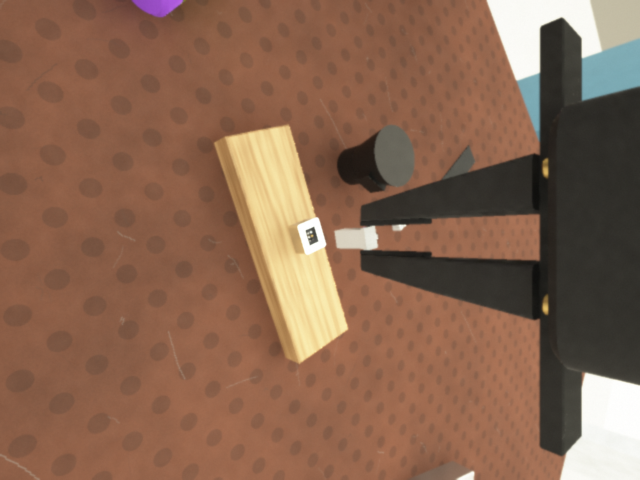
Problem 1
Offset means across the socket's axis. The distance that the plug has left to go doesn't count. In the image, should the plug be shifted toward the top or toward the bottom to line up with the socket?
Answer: Toward the top
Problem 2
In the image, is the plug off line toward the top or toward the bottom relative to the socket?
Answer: Toward the bottom
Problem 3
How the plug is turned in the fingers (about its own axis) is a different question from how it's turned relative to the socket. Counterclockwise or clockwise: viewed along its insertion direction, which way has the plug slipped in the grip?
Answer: It has slipped counterclockwise in the grip.
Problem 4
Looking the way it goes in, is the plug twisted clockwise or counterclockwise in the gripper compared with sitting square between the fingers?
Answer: It's twisted counterclockwise in the gripper.
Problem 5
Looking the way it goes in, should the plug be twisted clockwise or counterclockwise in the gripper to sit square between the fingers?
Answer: It should be twisted clockwise in the gripper.
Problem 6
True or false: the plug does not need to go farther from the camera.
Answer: True
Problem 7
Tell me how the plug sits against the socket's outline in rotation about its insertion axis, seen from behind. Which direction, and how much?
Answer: Clockwise, 9 degrees
